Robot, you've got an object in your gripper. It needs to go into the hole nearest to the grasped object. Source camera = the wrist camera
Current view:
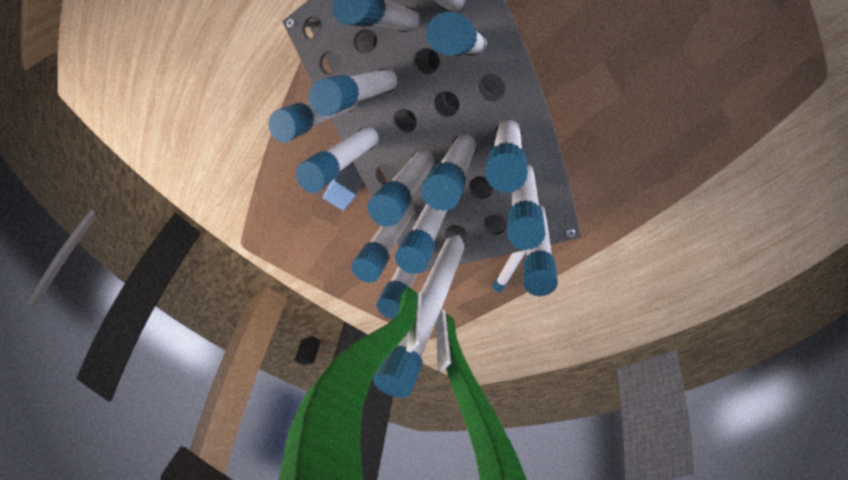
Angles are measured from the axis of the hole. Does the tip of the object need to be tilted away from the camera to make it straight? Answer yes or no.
no

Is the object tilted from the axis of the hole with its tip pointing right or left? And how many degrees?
right, 3°
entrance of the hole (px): (456, 234)
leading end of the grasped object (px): (458, 237)
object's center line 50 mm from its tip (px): (435, 289)
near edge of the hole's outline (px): (459, 225)
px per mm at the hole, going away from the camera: 1.4
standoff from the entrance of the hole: 1.1 mm
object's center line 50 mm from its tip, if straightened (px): (440, 294)
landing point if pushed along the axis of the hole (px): (458, 236)
